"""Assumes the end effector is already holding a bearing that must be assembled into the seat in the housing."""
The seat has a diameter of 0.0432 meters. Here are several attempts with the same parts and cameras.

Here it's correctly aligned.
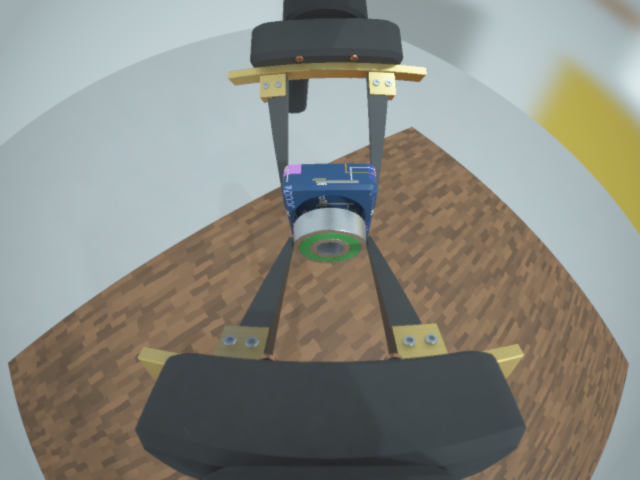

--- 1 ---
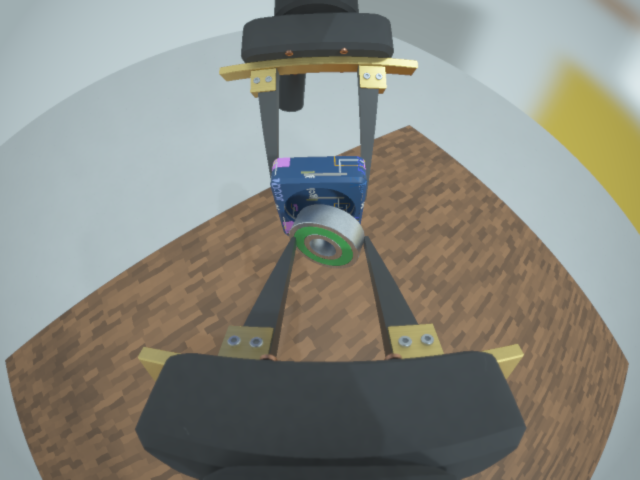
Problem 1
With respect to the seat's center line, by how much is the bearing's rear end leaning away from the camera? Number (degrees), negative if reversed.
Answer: -7
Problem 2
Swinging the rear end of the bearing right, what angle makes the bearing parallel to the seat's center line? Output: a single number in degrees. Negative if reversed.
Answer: 19
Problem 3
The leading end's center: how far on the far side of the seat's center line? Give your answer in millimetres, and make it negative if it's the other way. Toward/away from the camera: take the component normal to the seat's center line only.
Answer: 4.4
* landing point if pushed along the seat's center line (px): (330, 215)
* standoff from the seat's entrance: 10.7 mm

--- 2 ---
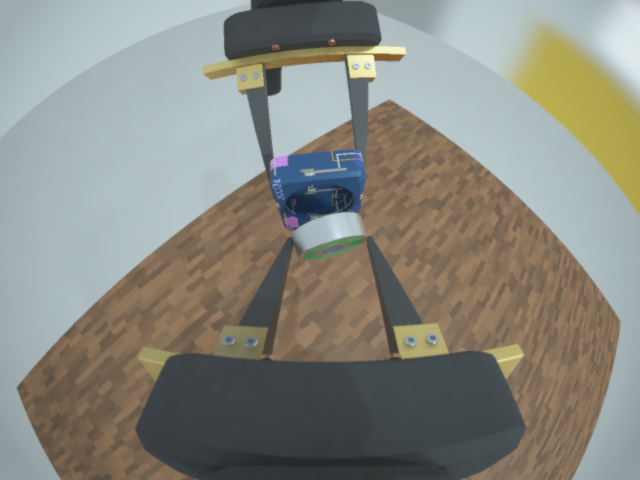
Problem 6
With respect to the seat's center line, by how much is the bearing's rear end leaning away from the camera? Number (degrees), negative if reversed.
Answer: 9
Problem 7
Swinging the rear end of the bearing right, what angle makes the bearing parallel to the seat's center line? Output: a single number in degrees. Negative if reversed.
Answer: -9
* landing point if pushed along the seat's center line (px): (323, 204)
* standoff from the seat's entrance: 16.1 mm

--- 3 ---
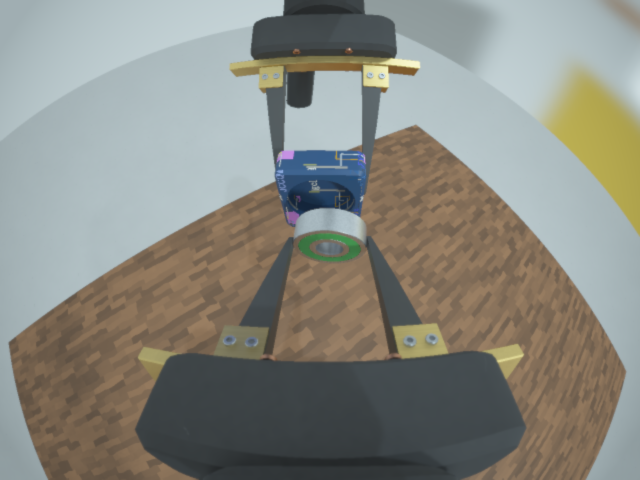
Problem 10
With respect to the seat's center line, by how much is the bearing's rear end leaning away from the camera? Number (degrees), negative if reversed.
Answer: 1
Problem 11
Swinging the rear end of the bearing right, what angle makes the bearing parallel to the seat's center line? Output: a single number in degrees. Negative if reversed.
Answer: 2
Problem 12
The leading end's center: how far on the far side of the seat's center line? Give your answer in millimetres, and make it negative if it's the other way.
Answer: -0.5
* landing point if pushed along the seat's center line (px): (331, 202)
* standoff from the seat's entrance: 19.2 mm

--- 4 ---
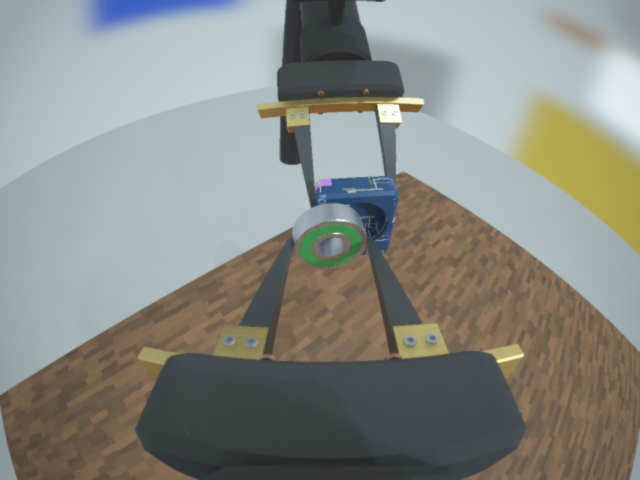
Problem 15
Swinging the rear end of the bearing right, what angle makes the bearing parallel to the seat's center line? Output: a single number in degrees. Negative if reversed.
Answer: -4
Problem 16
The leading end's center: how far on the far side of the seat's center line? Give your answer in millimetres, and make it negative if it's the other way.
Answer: -15.9
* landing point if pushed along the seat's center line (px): (326, 215)
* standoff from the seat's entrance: 13.7 mm

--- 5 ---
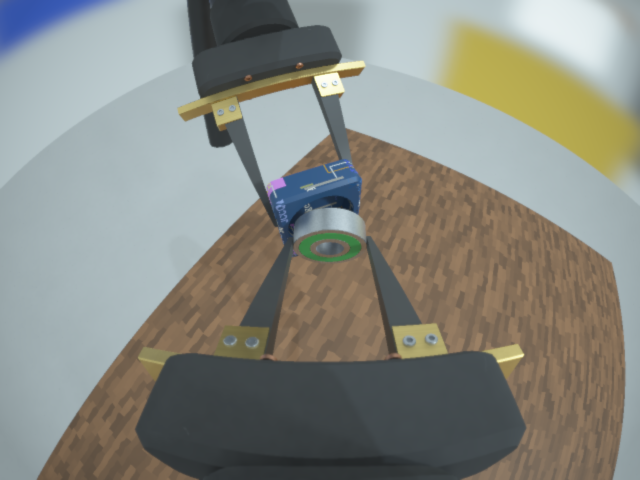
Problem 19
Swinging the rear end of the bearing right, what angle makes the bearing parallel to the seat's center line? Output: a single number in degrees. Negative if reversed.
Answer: 22
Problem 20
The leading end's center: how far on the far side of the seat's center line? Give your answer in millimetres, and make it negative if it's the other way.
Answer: -1.5
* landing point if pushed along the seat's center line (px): (324, 218)
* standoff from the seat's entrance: 8.2 mm
